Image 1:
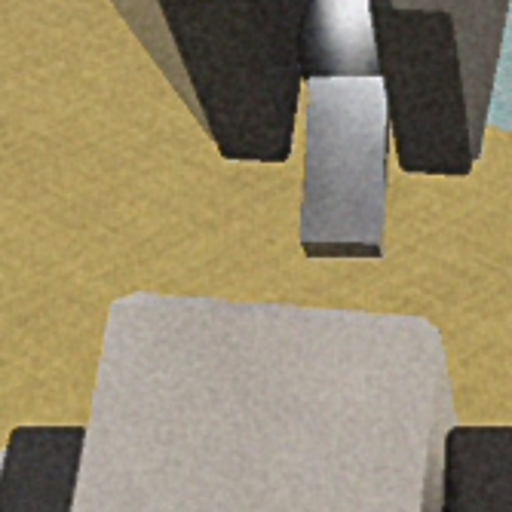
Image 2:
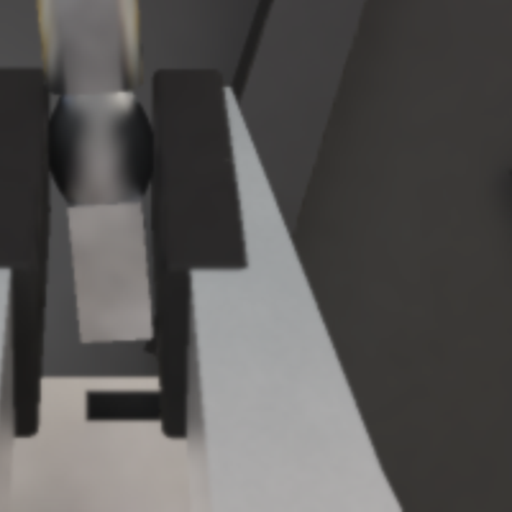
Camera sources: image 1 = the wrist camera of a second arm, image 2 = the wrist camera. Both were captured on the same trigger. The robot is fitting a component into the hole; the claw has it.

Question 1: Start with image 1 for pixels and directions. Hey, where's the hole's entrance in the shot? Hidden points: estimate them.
(336, 372)
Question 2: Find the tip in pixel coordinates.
(341, 250)
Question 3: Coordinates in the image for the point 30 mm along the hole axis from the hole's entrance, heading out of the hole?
(373, 98)
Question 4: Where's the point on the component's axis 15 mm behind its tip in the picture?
(348, 114)
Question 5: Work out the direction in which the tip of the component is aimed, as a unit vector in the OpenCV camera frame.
[-0.06, 0.92, -0.38]
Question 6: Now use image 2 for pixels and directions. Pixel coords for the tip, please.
(116, 329)
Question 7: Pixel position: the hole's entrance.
(123, 405)
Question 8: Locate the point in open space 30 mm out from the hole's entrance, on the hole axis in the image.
(125, 189)
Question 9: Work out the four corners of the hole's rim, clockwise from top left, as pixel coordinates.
(88, 392), (158, 392), (159, 419), (88, 419)
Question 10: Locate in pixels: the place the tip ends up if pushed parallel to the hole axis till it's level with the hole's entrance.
(116, 415)
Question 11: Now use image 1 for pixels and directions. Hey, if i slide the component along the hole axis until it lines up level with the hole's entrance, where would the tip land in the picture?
(325, 367)
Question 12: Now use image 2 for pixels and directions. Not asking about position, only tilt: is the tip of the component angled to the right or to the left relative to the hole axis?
Right
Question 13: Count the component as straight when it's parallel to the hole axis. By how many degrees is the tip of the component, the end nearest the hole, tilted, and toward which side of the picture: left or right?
5° to the right
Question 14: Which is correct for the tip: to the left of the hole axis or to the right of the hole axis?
Left
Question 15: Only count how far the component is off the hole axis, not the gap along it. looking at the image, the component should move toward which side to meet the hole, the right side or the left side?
the right side
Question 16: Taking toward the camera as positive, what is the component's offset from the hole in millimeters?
1.6 mm
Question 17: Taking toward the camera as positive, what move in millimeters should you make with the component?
-1.6 mm
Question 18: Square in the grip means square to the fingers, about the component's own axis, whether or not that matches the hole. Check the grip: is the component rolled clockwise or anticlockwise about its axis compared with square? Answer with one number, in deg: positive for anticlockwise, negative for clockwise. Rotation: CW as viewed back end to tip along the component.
0
